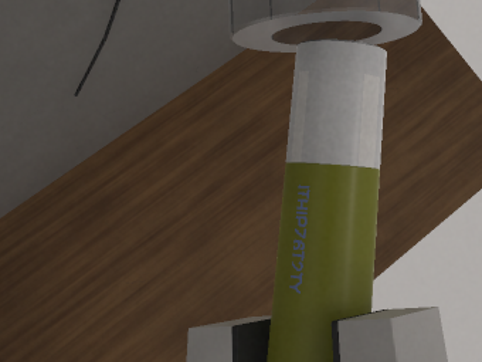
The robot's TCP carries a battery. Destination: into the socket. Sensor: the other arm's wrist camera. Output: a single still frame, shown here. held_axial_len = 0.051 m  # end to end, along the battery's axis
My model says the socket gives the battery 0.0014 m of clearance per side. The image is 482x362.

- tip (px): (342, 47)
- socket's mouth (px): (327, 33)
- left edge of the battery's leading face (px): (297, 44)
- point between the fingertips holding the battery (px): (312, 317)
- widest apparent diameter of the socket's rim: 111 px
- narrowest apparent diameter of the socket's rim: 23 px
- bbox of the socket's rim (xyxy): [271, 20, 381, 45]
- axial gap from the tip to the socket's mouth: 1.7 mm
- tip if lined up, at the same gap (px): (327, 44)
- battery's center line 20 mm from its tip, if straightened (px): (351, 178)
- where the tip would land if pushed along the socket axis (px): (341, 37)

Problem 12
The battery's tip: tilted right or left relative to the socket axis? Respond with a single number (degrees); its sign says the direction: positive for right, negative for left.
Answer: 9

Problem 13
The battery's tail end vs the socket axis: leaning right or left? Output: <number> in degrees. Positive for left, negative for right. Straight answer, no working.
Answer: 9

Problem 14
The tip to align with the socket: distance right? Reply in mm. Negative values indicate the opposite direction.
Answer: -2.2

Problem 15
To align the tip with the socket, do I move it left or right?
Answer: left
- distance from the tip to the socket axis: 4.1 mm
